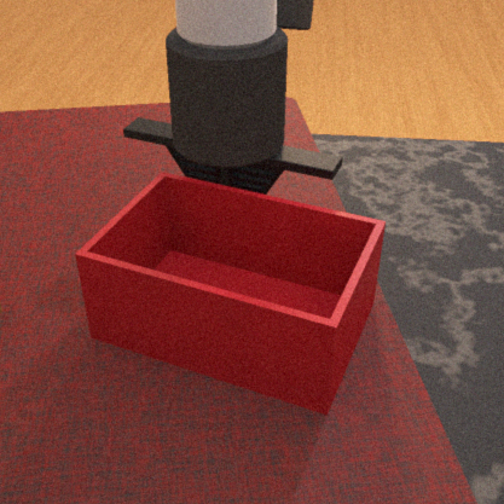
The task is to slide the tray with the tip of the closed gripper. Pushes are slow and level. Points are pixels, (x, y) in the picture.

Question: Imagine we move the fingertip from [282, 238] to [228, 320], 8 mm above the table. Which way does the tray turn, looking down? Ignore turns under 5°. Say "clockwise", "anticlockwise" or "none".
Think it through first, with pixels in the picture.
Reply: In the picture, it goes mostly down.
The center of mass is at [235, 289]. Projected to the push's height, it's at [236, 308].
The push's line passes through the center of mass.
Pushing down, through the center of mass, slides it with almost no turn.
Answer: none
